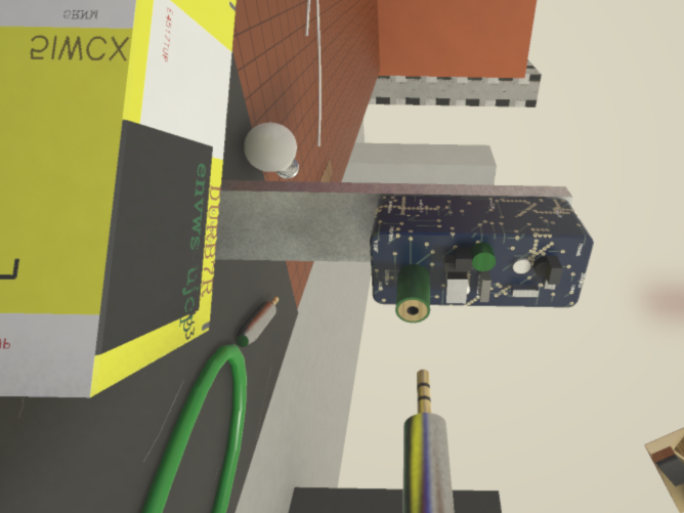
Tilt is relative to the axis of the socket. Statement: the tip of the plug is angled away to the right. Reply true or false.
false
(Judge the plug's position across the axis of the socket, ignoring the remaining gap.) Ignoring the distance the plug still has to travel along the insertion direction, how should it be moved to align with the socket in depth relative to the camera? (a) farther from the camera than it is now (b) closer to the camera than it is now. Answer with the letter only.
b
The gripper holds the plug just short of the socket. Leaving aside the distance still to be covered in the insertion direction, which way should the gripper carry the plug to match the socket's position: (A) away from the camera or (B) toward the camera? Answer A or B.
B
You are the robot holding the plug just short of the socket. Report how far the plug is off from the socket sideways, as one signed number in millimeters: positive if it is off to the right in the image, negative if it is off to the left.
+3.2 mm
